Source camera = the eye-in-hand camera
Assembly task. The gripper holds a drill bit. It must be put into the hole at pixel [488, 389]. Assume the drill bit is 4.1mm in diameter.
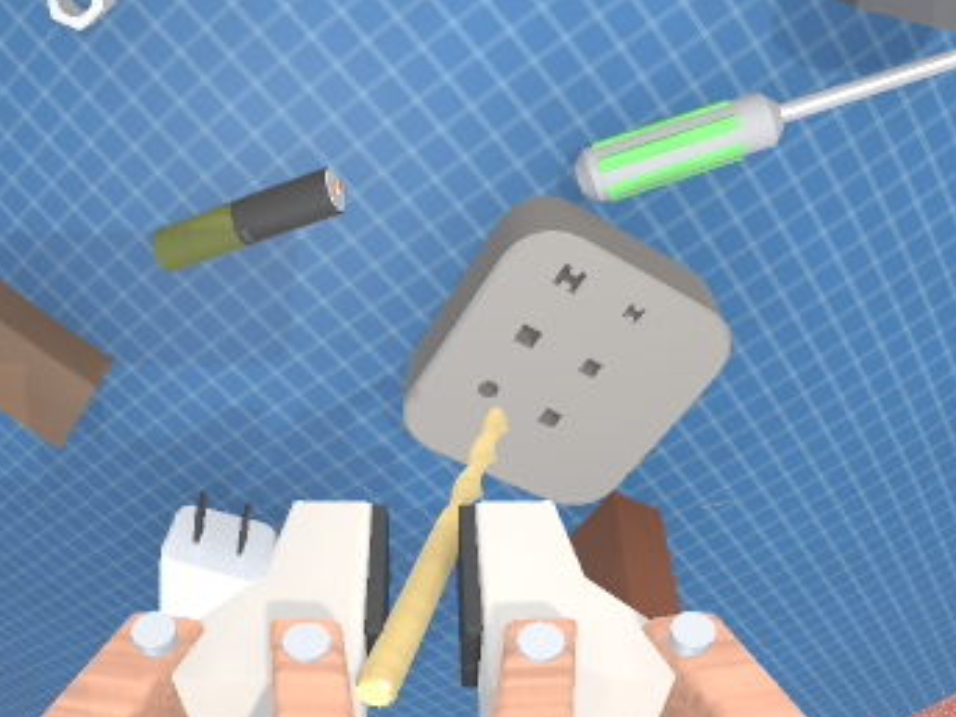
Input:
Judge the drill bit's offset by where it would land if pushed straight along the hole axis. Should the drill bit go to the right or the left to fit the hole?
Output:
It should go to the left.
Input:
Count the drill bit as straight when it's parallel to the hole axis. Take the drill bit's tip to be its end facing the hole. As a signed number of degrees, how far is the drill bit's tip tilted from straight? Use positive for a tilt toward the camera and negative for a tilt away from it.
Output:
-13.5°
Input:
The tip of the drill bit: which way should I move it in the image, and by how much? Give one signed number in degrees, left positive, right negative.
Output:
11.1°
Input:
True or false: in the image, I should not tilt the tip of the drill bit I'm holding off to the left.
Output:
False
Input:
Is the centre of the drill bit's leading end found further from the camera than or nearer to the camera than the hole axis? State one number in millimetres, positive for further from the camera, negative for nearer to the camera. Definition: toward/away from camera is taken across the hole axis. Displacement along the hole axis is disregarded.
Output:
-25.0
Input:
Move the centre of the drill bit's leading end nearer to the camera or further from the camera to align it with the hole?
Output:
Further
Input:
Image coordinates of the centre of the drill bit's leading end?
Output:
[500, 417]
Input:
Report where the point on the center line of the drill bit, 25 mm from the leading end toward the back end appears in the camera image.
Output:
[465, 496]
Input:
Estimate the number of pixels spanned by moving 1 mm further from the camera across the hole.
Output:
3.7
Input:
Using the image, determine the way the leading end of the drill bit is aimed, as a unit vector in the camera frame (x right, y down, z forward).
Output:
[0.27, -0.25, 0.93]
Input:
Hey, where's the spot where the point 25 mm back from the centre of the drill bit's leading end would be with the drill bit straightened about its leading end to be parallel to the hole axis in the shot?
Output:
[501, 531]
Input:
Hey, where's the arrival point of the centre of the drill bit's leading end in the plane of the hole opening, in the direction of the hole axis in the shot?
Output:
[496, 290]
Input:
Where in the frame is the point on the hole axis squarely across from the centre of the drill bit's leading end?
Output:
[488, 525]
